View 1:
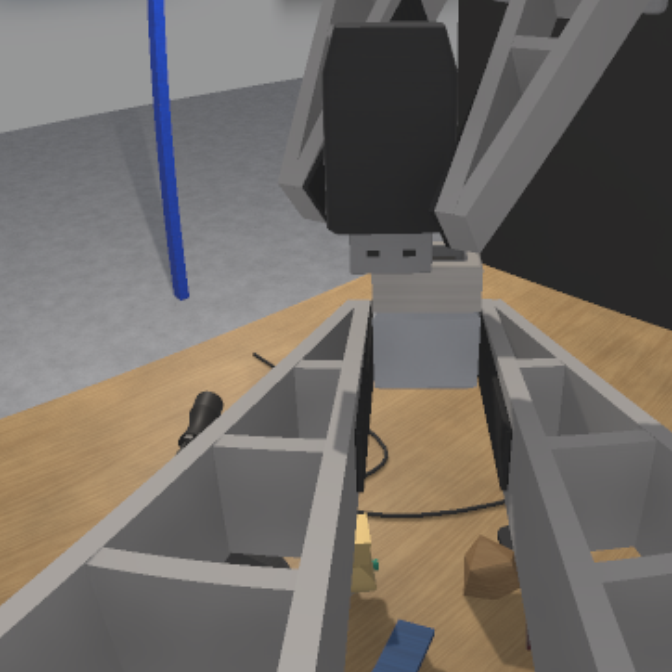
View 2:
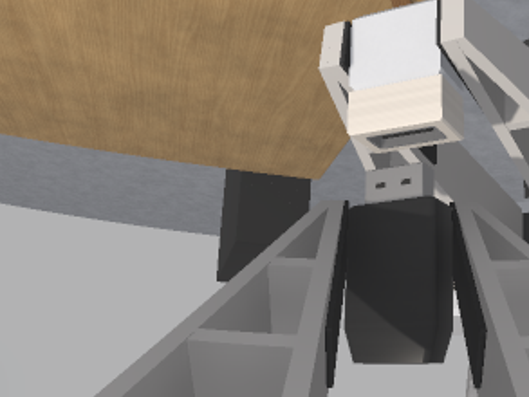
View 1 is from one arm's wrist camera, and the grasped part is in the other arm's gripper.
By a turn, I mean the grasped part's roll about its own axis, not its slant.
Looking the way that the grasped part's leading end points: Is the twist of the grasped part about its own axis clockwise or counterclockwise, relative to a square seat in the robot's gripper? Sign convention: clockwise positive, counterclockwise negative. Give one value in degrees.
-29

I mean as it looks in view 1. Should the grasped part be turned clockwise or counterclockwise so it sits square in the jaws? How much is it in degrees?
Clockwise, 29°

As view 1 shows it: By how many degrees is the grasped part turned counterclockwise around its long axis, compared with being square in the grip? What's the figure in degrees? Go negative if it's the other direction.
29

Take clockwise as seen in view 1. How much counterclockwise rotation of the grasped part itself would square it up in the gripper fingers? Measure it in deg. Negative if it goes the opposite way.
-29
